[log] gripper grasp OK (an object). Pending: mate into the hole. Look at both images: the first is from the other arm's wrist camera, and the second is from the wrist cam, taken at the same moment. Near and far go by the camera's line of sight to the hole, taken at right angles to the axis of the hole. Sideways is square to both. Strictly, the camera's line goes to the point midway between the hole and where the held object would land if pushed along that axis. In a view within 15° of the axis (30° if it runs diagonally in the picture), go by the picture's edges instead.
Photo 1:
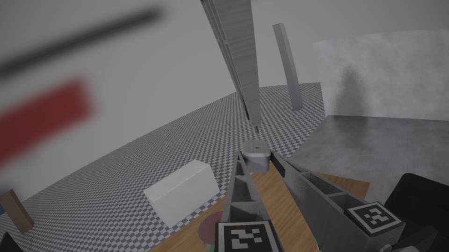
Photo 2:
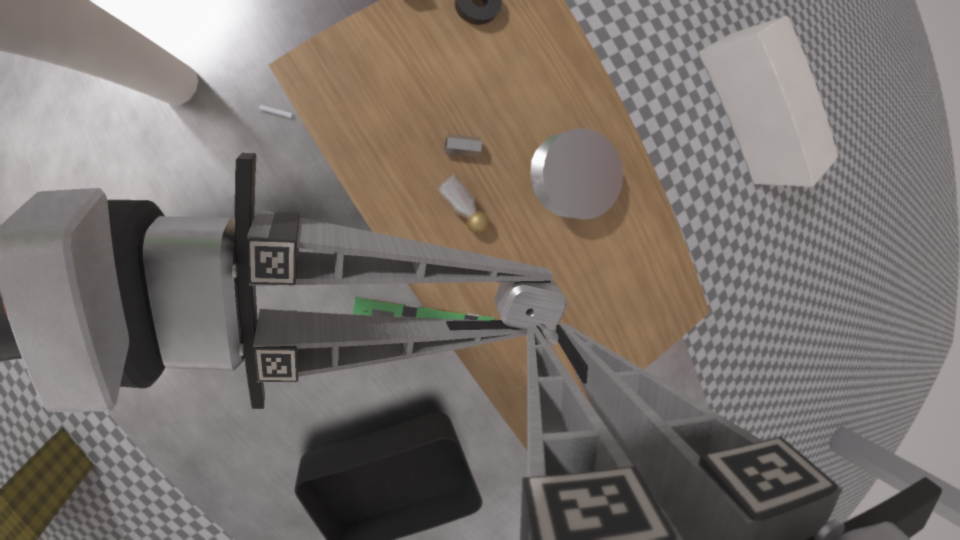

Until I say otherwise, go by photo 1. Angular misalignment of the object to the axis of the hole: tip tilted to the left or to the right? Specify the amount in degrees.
right, 11°
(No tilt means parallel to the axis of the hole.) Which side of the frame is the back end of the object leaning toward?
Left
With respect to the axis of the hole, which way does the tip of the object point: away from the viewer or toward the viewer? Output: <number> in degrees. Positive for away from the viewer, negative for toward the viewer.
14
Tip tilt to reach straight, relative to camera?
14° toward the camera.
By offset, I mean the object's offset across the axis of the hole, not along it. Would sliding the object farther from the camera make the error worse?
Yes
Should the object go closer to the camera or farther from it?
Closer
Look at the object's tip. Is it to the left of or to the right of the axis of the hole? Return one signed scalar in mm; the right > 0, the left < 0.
-0.8
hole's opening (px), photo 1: [257, 147]
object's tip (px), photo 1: [257, 132]
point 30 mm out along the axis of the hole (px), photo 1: [259, 110]
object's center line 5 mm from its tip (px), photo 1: [256, 127]
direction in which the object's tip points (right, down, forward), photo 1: [0.26, 0.82, 0.51]
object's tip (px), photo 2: [542, 326]
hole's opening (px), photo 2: [530, 312]
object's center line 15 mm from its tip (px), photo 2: [549, 337]
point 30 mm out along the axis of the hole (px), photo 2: [551, 352]
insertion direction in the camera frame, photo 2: [-0.17, -0.43, 0.89]
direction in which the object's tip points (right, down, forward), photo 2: [-0.02, -0.17, 0.99]
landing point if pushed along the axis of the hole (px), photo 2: [534, 312]
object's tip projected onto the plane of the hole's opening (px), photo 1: [256, 146]
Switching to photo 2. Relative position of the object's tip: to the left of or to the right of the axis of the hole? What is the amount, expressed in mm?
right, 1.8 mm
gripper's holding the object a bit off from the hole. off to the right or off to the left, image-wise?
to the right
